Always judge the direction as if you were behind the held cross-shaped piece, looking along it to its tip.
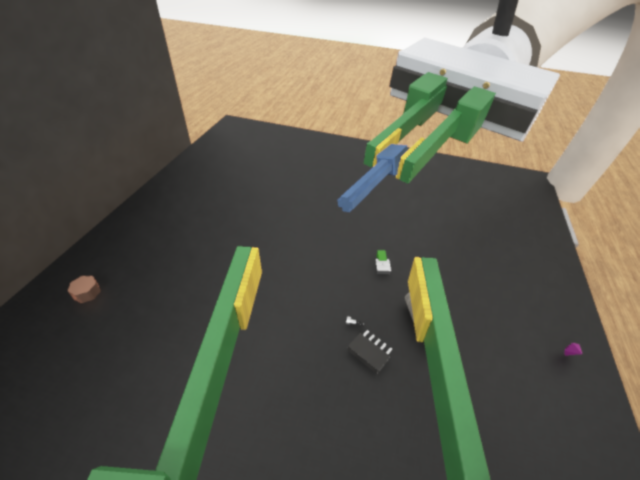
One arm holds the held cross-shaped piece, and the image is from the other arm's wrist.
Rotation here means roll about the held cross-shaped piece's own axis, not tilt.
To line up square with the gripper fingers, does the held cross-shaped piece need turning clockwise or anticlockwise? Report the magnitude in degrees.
Anticlockwise, 18°
